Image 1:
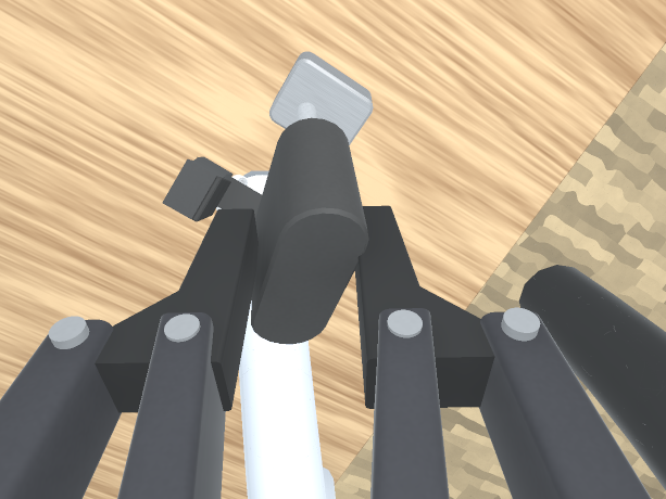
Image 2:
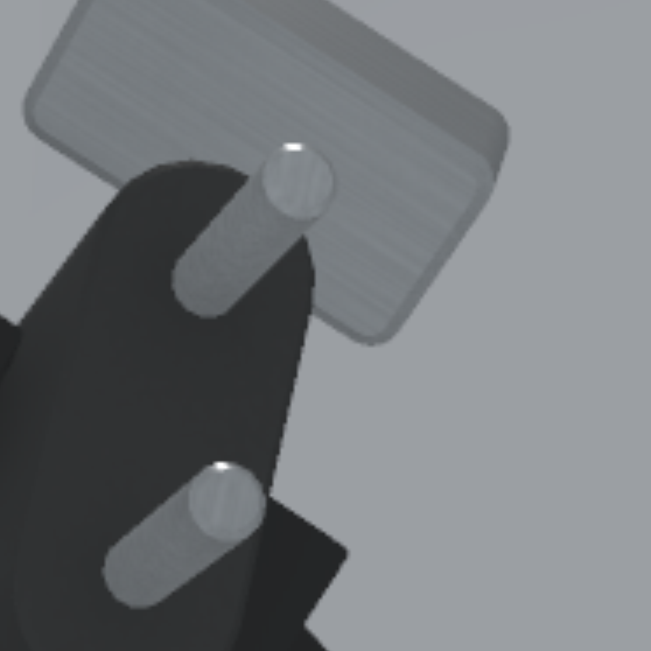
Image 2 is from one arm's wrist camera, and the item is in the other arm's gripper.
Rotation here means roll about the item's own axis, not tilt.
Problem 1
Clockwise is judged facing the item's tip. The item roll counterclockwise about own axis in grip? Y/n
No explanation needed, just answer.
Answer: yes
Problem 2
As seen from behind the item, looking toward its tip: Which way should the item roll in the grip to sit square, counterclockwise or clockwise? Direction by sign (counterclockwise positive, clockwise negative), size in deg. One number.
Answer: 19
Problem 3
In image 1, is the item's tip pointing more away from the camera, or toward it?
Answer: away
